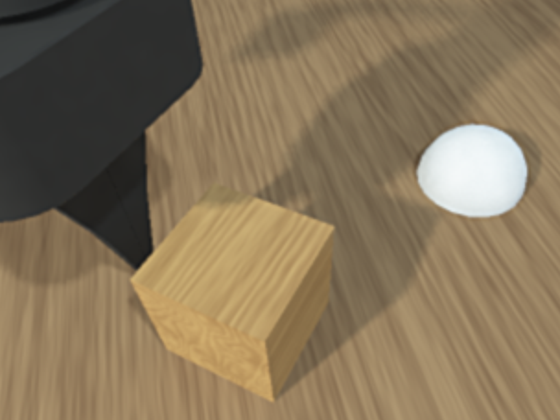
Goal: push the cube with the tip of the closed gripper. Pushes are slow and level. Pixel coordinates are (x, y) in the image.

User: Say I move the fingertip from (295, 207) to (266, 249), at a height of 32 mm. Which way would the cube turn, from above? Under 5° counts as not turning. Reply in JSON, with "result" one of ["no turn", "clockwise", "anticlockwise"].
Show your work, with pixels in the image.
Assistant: In the image, it goes mostly down.
The center of mass is at (243, 292). Projected to the push's height, it's at (242, 284).
The push's line passes through the center of mass.
Pushing down, through the center of mass, slides it with almost no turn.
Answer: {"result": "no turn"}
